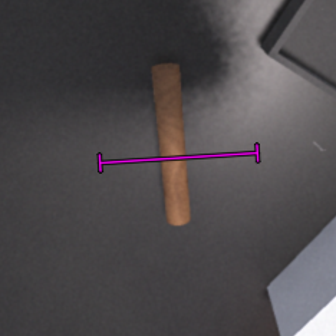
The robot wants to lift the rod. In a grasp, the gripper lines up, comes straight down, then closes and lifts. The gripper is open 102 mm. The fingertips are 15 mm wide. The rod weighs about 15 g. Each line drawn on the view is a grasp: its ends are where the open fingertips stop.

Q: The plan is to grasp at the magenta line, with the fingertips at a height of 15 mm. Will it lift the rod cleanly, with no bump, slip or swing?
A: No.
